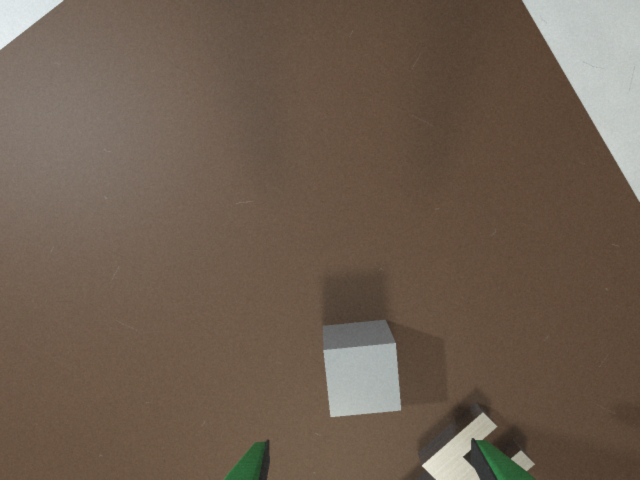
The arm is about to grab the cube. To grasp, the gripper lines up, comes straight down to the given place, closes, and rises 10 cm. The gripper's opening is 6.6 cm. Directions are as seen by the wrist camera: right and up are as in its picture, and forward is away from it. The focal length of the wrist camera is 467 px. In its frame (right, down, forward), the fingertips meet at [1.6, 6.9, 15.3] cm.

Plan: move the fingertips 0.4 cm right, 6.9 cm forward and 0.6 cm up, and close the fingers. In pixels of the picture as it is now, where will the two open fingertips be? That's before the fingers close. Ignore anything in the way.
[294, 373] and [432, 372]

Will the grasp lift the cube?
Yes
